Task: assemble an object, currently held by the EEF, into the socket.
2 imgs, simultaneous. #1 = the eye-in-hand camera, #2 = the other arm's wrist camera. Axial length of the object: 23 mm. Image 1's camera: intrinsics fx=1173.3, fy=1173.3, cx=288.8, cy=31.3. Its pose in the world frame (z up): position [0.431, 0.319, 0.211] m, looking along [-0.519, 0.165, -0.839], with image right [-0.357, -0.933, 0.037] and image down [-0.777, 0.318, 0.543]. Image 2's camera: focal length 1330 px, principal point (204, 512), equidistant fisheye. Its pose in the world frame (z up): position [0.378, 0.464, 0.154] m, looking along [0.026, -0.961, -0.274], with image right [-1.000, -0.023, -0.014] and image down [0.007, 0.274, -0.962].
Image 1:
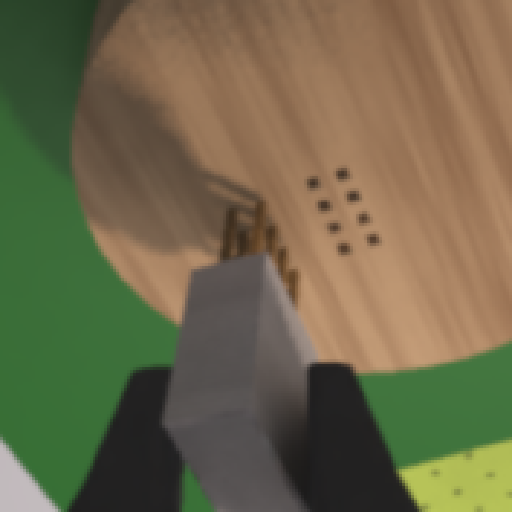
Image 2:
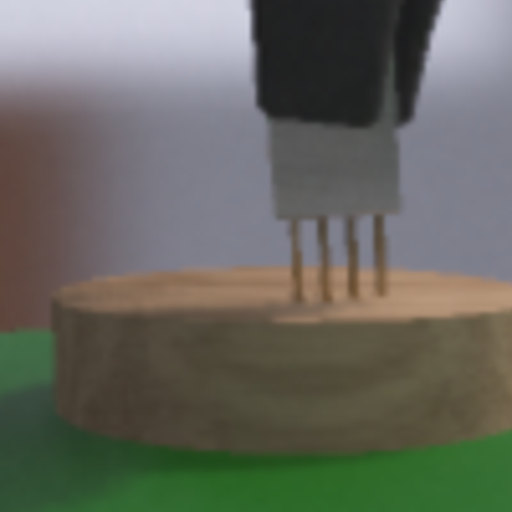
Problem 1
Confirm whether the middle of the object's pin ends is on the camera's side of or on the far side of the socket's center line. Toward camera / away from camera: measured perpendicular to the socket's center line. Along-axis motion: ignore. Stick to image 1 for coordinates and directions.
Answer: far side

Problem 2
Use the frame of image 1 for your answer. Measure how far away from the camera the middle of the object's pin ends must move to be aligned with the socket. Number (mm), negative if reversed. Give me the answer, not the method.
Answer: -2.2

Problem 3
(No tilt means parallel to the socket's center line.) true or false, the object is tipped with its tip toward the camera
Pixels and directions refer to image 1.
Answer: false

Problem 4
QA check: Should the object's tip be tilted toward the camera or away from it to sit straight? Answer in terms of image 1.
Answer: The tip should be tilted 1.8° toward the camera.

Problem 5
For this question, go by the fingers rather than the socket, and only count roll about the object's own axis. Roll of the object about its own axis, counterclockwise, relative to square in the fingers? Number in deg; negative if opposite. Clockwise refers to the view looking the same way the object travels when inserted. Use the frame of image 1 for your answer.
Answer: 19.7

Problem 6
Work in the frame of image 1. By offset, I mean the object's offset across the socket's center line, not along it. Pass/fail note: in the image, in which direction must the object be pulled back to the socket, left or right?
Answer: Right

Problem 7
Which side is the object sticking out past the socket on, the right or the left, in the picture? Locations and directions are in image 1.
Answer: left

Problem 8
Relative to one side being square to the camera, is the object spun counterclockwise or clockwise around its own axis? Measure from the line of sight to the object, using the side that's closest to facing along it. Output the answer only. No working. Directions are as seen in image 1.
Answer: counterclockwise

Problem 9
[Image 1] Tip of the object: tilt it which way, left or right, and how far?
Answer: 5.5° to the left

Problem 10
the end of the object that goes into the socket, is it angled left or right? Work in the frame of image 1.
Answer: right
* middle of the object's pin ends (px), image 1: (264, 242)
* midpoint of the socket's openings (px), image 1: (343, 212)
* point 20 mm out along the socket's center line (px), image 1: (365, 412)
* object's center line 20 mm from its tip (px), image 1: (241, 441)
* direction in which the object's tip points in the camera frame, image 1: [0.06, -0.52, 0.85]
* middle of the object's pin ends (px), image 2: (340, 296)
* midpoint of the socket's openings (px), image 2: (334, 293)
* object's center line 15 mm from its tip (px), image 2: (331, 133)
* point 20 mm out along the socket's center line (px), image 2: (333, 86)
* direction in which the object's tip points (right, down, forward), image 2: [0.07, 0.93, 0.35]
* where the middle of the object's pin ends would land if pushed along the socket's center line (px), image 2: (340, 302)
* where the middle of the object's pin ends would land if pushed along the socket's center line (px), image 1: (264, 237)

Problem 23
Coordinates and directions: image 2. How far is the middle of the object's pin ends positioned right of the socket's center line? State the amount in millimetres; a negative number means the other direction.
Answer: 0.6

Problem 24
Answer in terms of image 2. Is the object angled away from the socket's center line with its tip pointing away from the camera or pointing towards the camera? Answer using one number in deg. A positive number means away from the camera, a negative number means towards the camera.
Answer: 4.9
